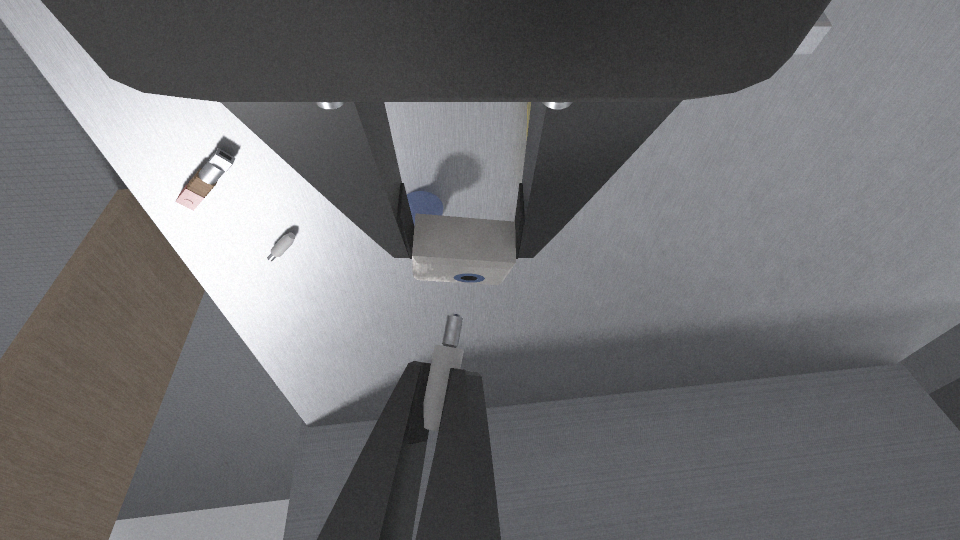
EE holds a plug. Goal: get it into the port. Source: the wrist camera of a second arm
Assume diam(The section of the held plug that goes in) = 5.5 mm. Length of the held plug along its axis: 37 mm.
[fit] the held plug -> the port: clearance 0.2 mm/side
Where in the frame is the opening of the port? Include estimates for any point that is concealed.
[469, 278]

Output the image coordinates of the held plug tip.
[455, 314]

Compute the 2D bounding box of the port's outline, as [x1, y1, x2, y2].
[460, 275, 477, 280]

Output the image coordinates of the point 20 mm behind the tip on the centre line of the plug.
[444, 374]

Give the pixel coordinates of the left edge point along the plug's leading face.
[450, 313]

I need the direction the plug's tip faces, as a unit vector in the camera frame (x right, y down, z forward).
[0.17, -0.96, 0.22]

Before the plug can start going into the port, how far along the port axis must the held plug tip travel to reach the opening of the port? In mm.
12.4 mm

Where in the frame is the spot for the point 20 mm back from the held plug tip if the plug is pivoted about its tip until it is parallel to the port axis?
[452, 375]

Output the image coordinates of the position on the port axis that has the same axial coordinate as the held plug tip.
[467, 313]

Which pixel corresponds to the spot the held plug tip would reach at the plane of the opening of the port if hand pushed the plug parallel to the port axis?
[457, 279]

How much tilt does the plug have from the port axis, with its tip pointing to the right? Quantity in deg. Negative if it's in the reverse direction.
8.3

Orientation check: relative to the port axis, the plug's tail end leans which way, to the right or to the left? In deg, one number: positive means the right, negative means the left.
-8.3

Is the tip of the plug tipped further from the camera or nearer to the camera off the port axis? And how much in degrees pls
nearer, 5.8 degrees

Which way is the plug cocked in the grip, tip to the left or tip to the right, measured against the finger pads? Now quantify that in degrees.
0.0 degrees
